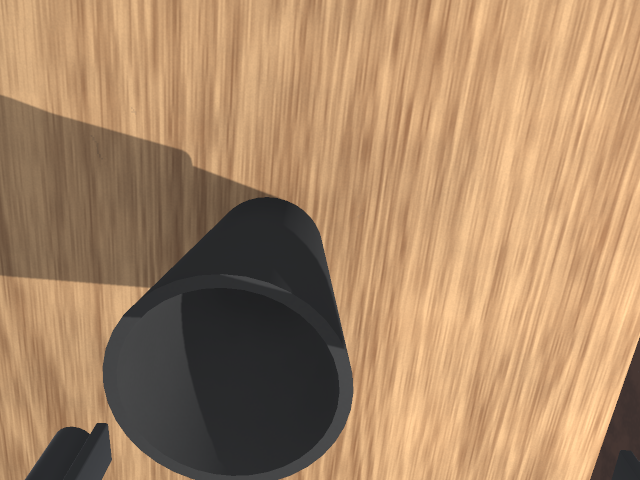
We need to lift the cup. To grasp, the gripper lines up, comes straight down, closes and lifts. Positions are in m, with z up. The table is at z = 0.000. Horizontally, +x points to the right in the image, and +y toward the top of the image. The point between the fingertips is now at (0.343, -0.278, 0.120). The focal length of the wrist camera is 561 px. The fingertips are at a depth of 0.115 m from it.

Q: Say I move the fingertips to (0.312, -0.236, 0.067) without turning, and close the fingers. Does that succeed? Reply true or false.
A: false

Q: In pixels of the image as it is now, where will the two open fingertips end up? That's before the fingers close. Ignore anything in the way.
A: (47, 177) and (432, 196)

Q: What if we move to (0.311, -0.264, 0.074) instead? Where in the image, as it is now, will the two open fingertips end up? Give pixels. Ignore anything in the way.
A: (50, 281) and (425, 300)
